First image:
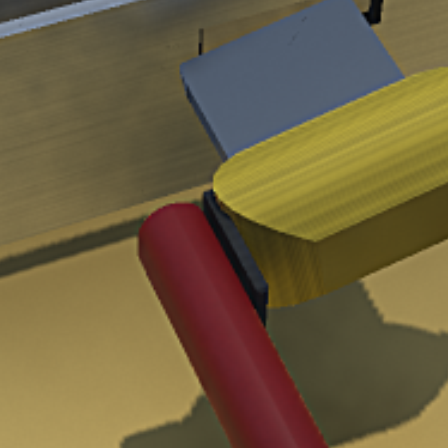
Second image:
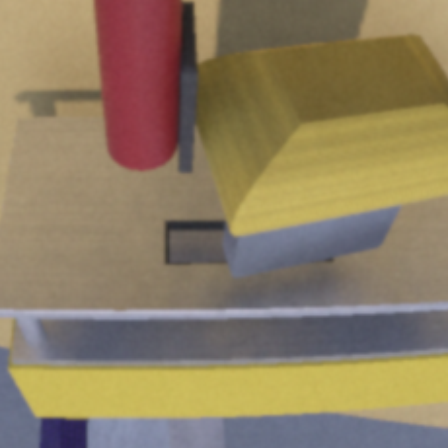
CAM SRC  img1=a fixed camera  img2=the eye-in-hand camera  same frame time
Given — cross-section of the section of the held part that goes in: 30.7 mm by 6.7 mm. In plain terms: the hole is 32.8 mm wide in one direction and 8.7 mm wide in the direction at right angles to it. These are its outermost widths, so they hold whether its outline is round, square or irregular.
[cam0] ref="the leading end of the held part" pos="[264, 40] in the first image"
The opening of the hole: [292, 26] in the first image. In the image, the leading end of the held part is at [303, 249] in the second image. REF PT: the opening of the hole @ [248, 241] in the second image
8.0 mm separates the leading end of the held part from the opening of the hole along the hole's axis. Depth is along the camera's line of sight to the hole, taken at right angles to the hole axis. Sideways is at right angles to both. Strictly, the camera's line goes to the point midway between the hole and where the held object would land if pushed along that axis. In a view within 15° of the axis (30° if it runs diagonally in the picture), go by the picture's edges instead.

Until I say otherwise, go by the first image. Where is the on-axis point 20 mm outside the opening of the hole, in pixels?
[341, 104]
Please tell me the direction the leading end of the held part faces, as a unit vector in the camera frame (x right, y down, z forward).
[-0.36, -0.72, 0.59]
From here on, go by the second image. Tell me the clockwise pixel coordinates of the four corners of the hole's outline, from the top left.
[169, 224], [323, 222], [329, 257], [169, 260]
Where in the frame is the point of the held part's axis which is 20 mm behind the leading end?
[323, 186]
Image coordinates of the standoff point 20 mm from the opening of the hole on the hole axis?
[260, 182]
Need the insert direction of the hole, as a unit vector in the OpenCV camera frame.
[-0.04, 0.59, 0.81]
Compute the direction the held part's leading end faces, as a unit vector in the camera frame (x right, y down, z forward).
[-0.04, 0.59, 0.81]
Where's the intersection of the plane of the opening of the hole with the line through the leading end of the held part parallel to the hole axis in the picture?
[296, 269]
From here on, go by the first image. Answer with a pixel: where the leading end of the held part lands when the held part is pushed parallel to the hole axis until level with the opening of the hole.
[244, 9]
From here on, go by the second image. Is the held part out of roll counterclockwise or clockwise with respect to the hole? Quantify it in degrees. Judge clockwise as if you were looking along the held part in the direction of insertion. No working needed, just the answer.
12° counterclockwise
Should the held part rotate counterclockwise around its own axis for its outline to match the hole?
no
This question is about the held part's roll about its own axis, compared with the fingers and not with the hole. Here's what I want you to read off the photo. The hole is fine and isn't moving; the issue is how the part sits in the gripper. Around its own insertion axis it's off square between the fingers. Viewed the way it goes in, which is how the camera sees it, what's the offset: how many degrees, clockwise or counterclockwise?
12 degrees counterclockwise
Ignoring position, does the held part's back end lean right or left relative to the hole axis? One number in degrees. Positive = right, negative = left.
0
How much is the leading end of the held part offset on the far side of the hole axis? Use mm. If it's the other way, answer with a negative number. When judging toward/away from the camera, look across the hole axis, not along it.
-3.9
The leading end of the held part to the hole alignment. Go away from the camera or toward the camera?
away
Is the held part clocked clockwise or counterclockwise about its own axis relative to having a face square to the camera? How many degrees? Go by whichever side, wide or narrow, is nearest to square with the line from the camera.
34° counterclockwise
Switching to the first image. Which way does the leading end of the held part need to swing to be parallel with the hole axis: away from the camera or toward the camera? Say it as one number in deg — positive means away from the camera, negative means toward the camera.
0
